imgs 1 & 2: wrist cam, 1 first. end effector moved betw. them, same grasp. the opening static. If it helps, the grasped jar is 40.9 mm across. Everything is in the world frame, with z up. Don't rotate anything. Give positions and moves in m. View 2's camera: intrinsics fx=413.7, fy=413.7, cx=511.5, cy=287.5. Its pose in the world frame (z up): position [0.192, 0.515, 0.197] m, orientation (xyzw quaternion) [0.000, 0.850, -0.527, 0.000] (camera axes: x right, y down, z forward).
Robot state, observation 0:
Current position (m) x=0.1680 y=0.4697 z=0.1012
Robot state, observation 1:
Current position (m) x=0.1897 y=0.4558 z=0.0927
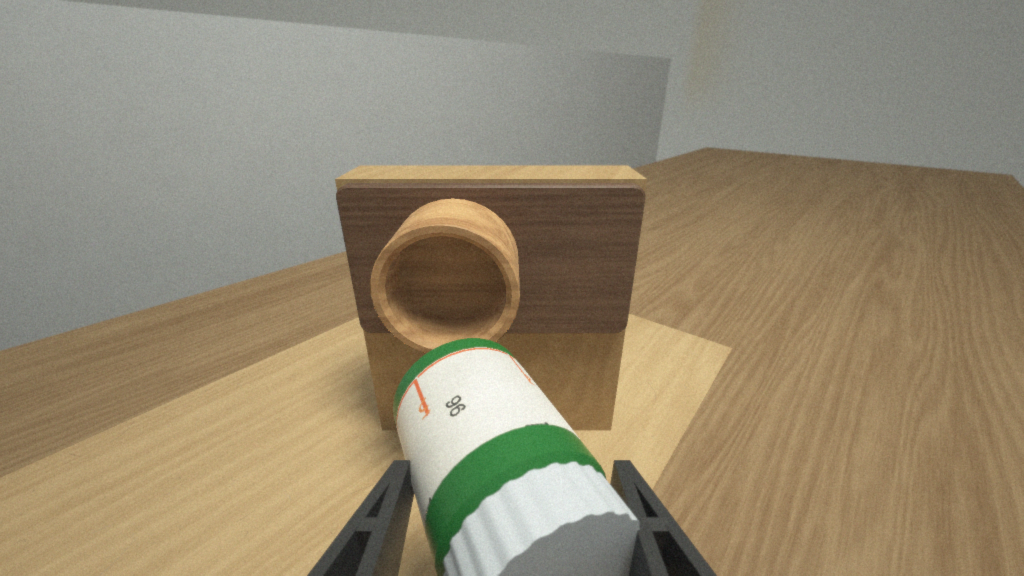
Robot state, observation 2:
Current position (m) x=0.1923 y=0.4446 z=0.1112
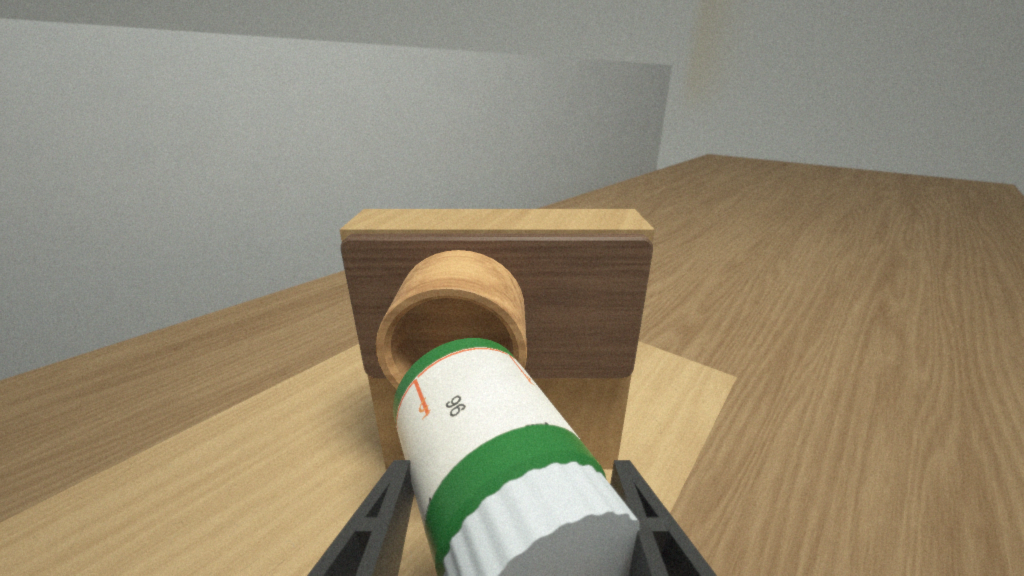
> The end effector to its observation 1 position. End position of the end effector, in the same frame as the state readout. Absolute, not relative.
x=0.1897 y=0.4558 z=0.0927
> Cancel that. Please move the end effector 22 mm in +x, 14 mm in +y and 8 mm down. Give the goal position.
x=0.2143 y=0.4586 z=0.1032
